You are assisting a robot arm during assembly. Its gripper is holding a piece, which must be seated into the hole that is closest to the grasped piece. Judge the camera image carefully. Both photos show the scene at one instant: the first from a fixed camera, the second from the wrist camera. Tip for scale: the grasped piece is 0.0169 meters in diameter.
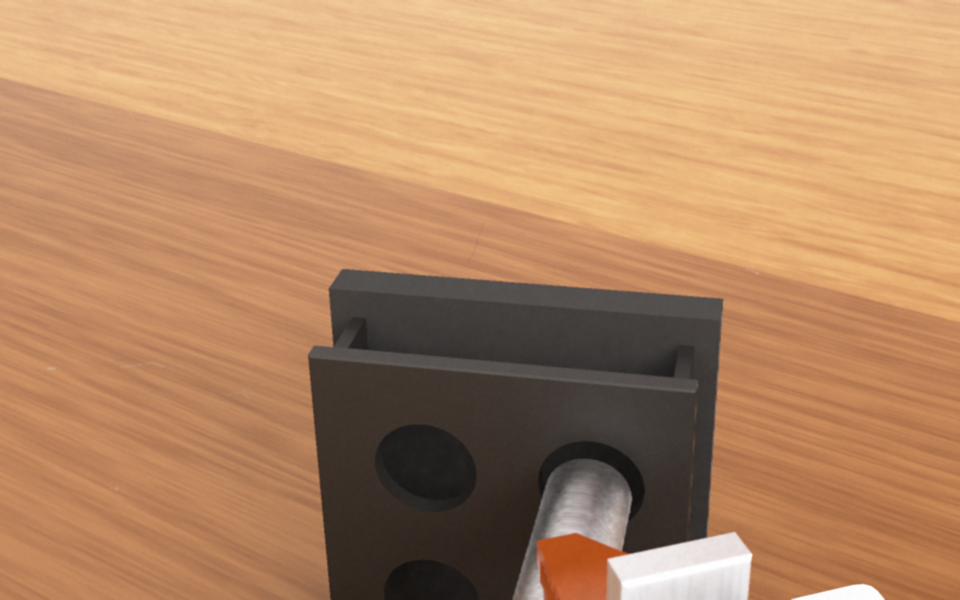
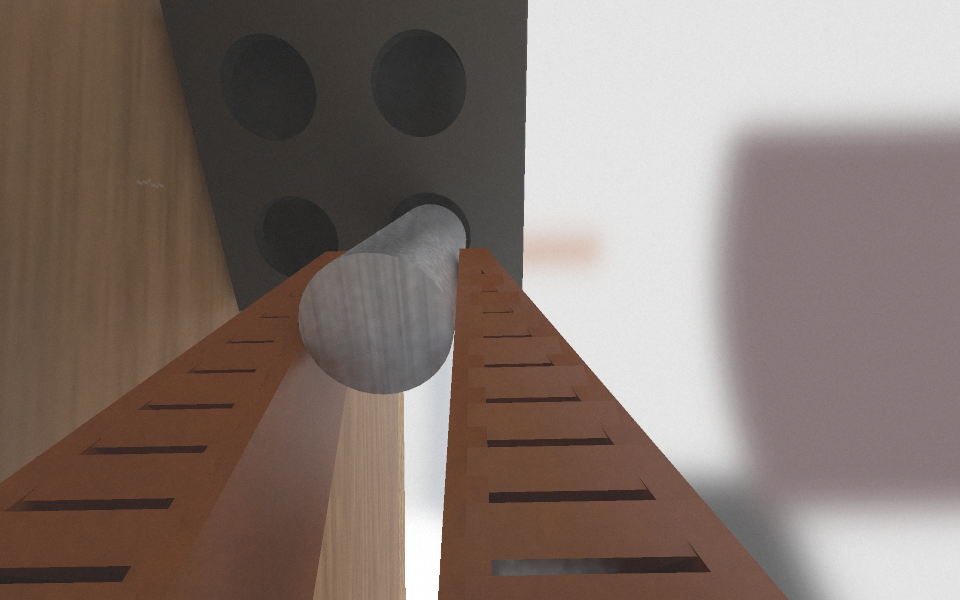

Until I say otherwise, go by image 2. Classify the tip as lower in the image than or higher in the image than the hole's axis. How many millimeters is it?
Lower, 0.1 mm
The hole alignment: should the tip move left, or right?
Left
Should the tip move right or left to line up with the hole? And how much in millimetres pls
Left, 1.2 mm
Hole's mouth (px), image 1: [591, 486]
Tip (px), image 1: [588, 495]
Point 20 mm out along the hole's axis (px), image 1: [575, 548]
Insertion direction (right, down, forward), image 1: [0.21, -0.46, 0.86]
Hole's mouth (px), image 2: [428, 236]
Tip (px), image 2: [431, 239]
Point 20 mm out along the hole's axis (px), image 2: [416, 253]
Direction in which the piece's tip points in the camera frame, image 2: [0.00, -0.33, 0.94]
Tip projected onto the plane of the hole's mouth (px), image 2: [433, 236]
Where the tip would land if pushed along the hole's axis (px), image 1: [591, 481]
